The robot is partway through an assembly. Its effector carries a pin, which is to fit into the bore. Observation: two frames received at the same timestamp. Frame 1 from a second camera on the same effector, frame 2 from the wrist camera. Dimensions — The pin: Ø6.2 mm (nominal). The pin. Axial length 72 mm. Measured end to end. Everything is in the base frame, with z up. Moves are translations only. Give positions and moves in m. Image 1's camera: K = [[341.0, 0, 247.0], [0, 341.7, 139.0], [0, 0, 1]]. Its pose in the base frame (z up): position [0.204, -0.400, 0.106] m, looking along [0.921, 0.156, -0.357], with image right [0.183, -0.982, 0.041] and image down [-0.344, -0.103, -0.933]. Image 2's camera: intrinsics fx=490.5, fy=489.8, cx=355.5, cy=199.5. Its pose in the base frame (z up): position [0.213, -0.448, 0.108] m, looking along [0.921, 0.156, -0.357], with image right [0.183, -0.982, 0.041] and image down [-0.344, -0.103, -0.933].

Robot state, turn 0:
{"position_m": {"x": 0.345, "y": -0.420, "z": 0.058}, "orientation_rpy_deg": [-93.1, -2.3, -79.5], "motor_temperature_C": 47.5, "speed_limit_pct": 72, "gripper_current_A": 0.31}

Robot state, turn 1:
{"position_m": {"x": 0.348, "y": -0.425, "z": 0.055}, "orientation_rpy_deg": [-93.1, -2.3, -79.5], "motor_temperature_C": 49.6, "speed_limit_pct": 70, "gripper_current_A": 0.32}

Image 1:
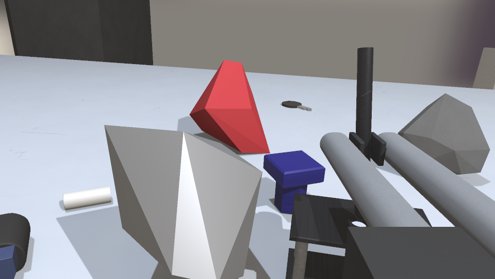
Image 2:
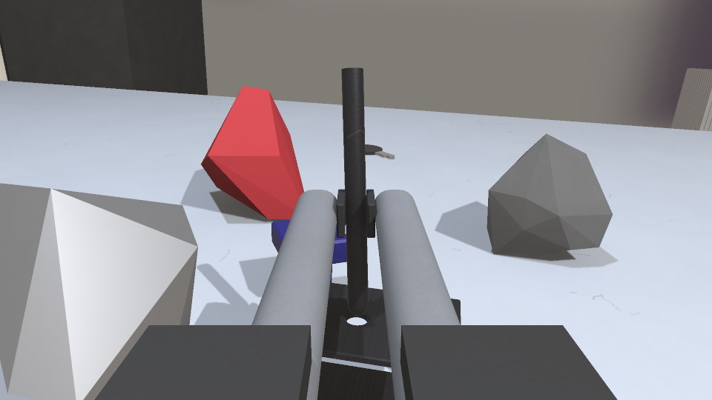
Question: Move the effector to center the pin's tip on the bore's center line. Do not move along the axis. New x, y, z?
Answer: {"x": 0.348, "y": -0.425, "z": 0.055}
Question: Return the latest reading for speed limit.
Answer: 70%
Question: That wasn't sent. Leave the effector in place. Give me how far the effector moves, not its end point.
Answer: {"x": 0.000, "y": 0.000, "z": 0.000}
